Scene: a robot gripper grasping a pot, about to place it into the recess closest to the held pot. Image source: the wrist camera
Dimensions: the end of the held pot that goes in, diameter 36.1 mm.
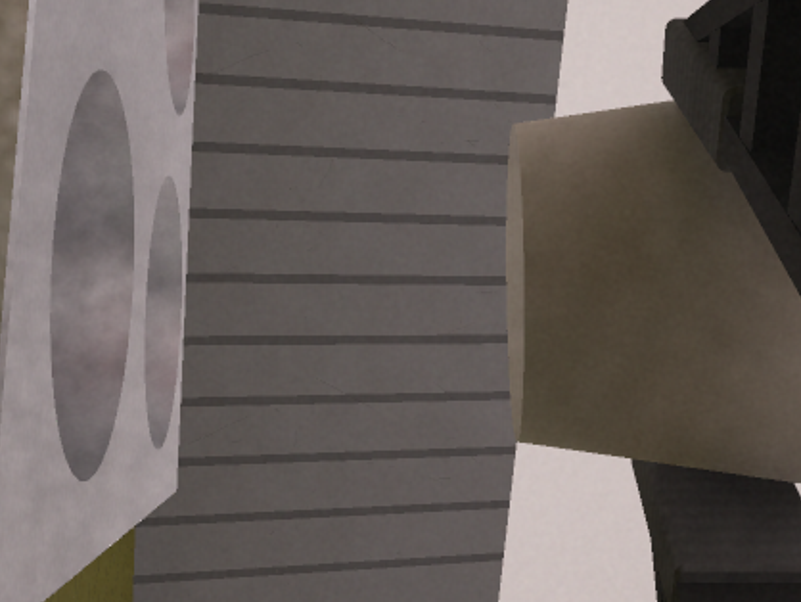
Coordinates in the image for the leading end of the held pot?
(513, 279)

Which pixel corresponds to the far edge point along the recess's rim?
(133, 271)

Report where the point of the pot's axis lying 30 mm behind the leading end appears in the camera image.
(773, 278)

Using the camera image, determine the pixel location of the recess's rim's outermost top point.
(109, 74)

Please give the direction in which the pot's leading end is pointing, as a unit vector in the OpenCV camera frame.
[-1.00, 0.00, 0.00]

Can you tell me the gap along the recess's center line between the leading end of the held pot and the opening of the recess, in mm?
46.2 mm

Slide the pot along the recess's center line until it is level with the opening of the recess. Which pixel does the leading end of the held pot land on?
(97, 280)

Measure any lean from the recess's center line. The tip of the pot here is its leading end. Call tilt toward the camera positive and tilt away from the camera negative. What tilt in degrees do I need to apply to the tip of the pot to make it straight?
+9°

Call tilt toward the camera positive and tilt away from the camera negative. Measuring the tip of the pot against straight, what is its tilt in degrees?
-9°

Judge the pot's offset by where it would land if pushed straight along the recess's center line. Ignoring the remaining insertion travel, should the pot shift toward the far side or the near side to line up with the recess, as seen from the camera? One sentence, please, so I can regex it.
It should shift toward the far side.

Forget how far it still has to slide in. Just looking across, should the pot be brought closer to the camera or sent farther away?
farther away
